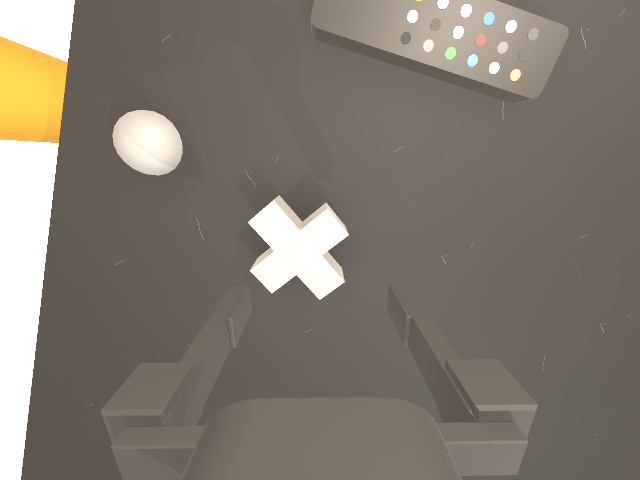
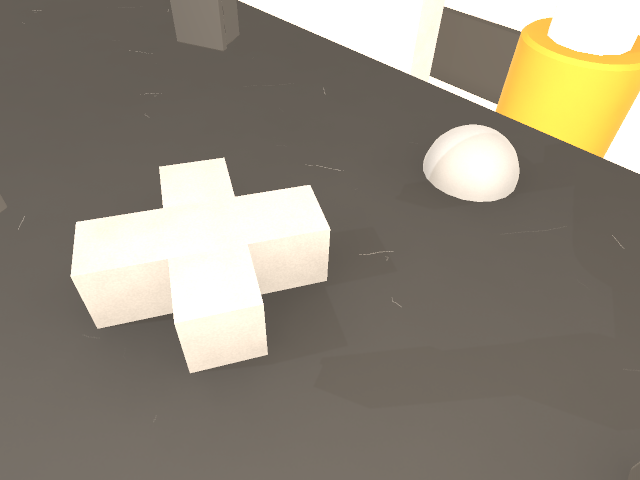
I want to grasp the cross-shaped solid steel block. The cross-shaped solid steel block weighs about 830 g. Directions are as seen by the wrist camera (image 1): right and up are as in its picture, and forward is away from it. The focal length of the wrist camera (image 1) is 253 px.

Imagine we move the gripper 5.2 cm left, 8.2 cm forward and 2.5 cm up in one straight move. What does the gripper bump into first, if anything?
The cross-shaped solid steel block
